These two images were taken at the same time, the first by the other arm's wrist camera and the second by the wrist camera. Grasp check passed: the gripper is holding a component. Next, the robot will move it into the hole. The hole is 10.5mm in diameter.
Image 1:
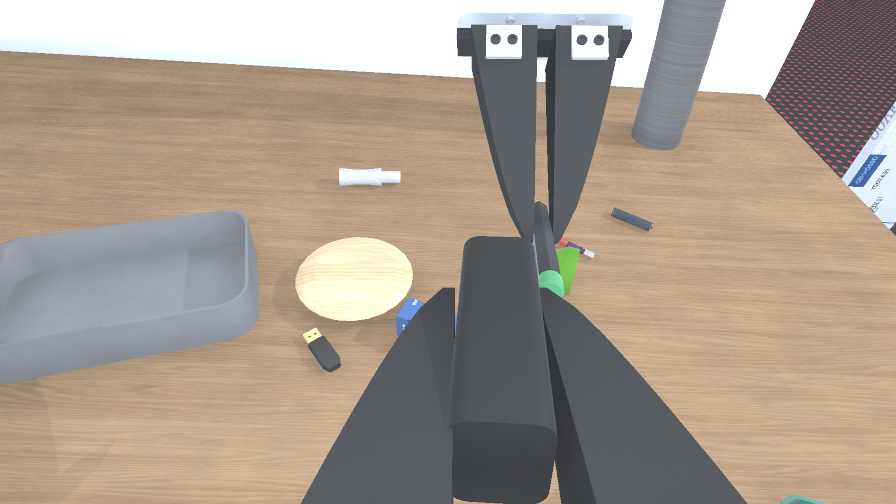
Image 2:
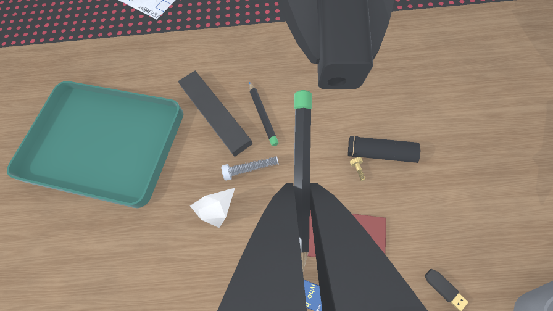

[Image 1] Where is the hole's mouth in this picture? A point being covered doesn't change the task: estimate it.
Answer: [504, 282]
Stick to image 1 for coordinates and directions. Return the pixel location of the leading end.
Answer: [551, 293]
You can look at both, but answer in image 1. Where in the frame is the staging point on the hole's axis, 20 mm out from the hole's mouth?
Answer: [503, 252]
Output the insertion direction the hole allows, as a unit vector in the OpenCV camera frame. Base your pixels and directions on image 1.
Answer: [-0.06, 0.55, -0.84]
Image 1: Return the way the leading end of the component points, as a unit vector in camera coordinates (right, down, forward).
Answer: [-0.09, 0.44, -0.90]
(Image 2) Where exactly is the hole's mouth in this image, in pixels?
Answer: [336, 81]
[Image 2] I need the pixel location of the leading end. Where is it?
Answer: [303, 92]
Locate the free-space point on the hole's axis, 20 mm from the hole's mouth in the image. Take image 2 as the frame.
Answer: [338, 116]
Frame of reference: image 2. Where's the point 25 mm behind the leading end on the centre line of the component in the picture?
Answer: [302, 136]
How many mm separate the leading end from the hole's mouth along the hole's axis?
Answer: 3 mm
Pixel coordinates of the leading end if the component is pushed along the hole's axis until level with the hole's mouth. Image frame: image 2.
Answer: [303, 87]
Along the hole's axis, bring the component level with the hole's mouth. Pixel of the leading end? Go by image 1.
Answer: [552, 298]
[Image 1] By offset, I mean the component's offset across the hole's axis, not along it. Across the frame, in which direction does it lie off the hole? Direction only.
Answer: right
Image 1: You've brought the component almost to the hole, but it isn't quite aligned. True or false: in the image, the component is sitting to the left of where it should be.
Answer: False
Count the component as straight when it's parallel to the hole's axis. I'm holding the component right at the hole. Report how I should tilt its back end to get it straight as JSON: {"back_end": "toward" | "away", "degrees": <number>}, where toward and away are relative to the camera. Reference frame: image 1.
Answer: {"back_end": "toward", "degrees": 7}
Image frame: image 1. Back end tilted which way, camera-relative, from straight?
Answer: Away from the camera.
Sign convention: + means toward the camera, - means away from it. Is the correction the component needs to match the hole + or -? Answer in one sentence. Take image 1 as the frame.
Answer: The correction is +.
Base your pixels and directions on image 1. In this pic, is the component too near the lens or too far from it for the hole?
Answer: Too far
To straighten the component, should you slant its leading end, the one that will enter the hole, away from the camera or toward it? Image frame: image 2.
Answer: away
